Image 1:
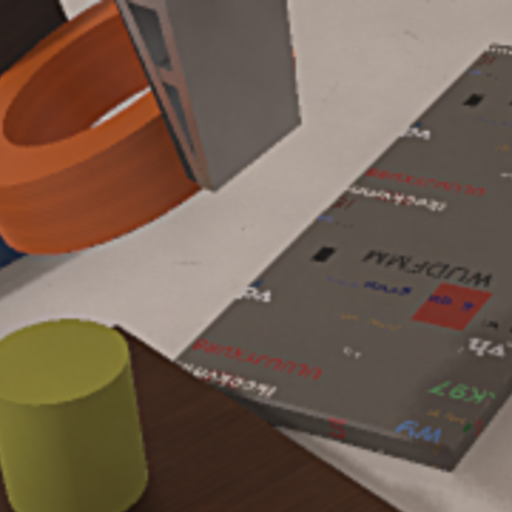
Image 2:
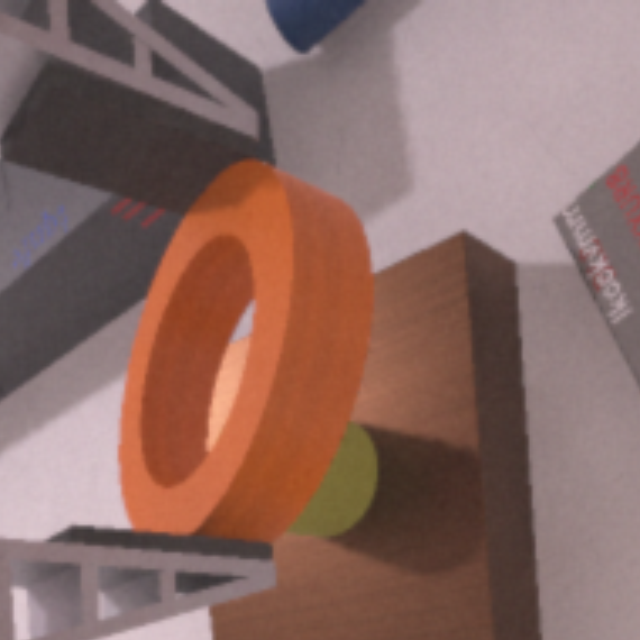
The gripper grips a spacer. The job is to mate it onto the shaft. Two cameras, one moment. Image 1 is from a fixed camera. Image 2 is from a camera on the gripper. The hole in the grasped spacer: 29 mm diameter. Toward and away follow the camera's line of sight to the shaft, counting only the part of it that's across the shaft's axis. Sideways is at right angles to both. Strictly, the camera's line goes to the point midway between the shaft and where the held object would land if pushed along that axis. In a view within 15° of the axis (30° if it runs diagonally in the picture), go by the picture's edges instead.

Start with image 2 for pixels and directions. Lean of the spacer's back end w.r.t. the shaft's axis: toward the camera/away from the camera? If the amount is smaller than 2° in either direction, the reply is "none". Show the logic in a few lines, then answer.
If it were straight, the spacer would be seen about 40° from end-on
It's seen about 62° from end-on
Its back end leans 62 - 40 = 22° away from the camera, so its leading end points toward the camera
Answer: Away
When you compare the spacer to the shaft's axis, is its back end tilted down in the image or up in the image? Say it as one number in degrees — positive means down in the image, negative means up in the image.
-4
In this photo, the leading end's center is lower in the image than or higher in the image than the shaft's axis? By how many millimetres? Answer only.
Higher, 10.0 mm
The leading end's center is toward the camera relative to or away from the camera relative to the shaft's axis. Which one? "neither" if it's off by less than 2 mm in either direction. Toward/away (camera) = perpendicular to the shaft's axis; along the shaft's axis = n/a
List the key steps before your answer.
Image 2: leading end at (263, 390), shaft at (256, 466)
Image 1: leading end at (143, 141), shaft at (53, 360)
Let g be the gap along the axis, d the offset away from image 2's camera, and s the offset downward in image 2
s ≈ -10.0 mm
In image 2 it looks 0.8 mm out along the axis: 0.64 g + 0.77 d + 0.04 s = 0.8
In image 1 it looks 24.9 mm out along the axis: 0.84 g - 0.03 d - 0.54 s = 24.9
Solving: g = 22.6 mm, d = -17.2 mm
Answer: Toward
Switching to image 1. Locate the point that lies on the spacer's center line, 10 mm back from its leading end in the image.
(103, 75)
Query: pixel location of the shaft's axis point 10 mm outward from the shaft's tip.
(40, 294)
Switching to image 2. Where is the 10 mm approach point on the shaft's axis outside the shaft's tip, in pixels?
(215, 459)
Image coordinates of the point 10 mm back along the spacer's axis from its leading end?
(195, 367)
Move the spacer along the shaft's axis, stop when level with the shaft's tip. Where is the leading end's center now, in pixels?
(359, 416)
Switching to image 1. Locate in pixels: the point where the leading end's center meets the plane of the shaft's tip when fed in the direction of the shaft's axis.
(164, 295)
